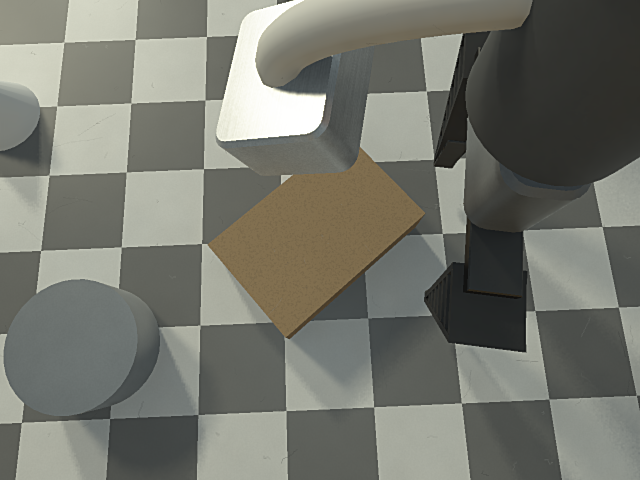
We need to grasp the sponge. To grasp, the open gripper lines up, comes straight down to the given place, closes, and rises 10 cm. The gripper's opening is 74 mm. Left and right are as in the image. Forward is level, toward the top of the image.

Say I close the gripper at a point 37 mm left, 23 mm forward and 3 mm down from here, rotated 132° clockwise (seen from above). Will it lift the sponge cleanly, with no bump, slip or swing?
Yes.
